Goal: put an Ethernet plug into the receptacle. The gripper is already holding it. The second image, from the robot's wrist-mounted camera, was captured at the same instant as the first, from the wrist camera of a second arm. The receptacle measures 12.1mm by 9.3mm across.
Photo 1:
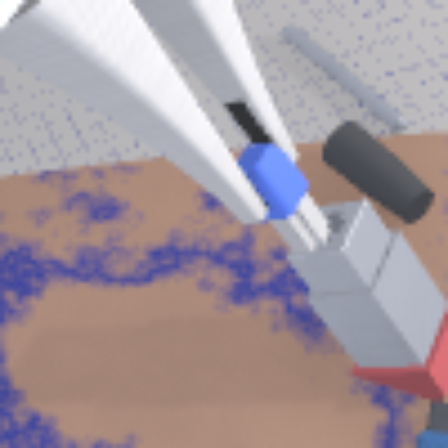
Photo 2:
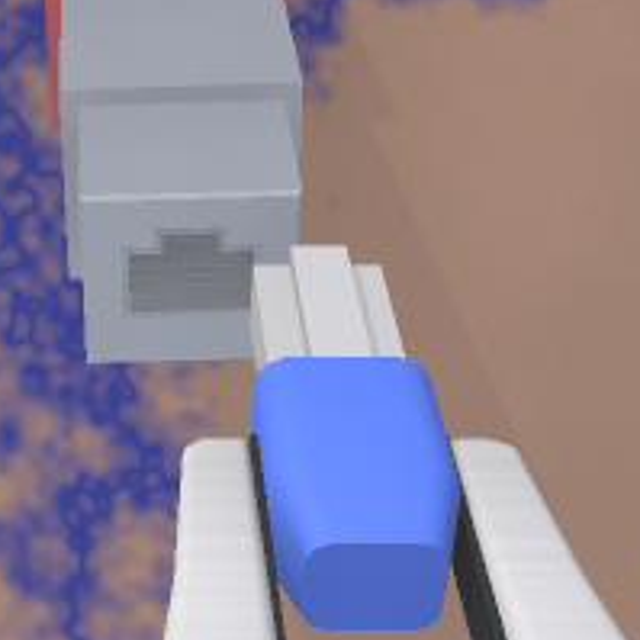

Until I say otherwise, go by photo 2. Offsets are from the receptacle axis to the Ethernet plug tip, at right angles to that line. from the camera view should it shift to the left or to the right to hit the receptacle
to the left
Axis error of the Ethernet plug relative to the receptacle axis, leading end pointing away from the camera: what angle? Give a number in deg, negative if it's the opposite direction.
0.0
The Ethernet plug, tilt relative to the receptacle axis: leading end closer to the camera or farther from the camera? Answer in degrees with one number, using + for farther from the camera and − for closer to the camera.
0.0
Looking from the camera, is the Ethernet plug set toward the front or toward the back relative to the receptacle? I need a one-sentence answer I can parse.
It is set toward the front.
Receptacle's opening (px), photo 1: [326, 228]
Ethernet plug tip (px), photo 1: [312, 238]
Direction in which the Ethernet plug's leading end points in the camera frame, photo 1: [0.52, 0.60, 0.61]
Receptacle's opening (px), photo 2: [191, 281]
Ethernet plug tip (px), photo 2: [314, 292]
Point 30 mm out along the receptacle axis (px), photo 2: [214, 526]
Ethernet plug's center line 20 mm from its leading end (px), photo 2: [347, 455]
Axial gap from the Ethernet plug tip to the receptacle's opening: 6 mm
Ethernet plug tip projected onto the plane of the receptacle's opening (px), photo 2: [305, 248]
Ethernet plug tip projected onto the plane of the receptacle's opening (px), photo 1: [323, 254]
